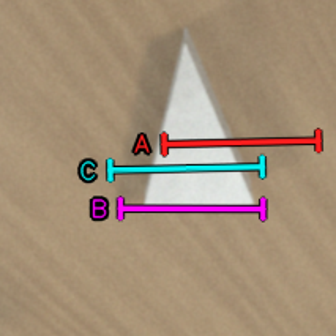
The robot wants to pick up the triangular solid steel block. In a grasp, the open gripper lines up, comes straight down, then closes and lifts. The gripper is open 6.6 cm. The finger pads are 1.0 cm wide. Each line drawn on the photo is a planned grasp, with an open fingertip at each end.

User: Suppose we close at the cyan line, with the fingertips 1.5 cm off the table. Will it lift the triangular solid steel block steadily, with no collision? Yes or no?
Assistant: Yes
